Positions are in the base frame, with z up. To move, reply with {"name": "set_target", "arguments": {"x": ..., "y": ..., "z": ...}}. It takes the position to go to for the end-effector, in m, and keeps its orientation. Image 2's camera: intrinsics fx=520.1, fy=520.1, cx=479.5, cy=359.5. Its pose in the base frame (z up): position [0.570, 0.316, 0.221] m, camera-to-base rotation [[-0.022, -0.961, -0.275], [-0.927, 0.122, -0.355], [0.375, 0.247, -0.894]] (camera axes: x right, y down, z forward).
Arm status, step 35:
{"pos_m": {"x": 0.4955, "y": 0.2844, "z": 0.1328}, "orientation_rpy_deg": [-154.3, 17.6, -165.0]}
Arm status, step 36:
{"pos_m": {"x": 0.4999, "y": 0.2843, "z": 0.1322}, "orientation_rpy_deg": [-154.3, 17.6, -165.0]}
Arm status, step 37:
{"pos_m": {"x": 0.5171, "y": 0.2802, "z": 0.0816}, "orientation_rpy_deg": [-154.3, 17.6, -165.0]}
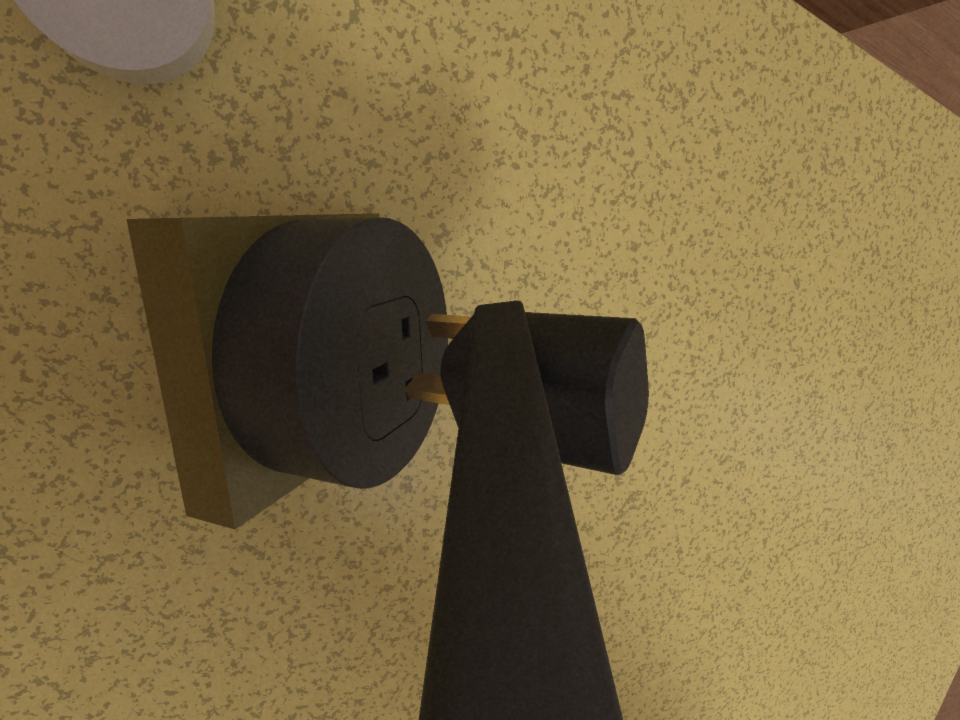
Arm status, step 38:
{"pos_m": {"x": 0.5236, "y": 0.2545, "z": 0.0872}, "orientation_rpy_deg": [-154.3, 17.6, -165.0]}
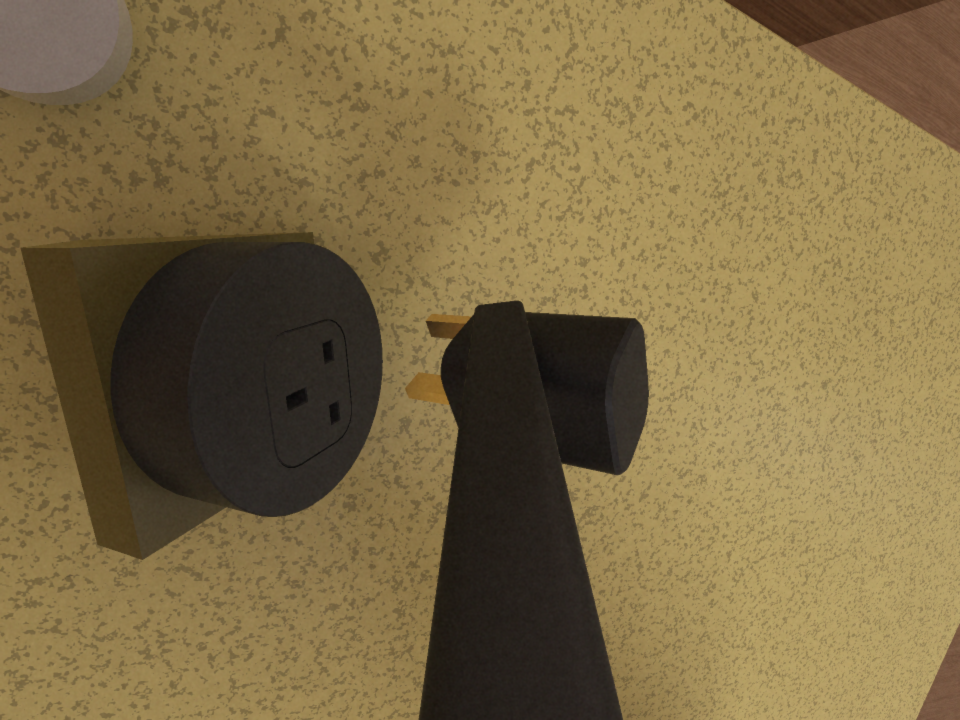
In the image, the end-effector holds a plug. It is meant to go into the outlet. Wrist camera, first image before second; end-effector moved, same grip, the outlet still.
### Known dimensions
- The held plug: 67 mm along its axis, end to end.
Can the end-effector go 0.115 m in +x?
{"name": "set_target", "arguments": {"x": 0.6386, "y": 0.2545, "z": 0.0872}}
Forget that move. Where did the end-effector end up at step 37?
{"x": 0.5171, "y": 0.2802, "z": 0.0816}
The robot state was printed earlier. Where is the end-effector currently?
{"x": 0.5236, "y": 0.2545, "z": 0.0872}
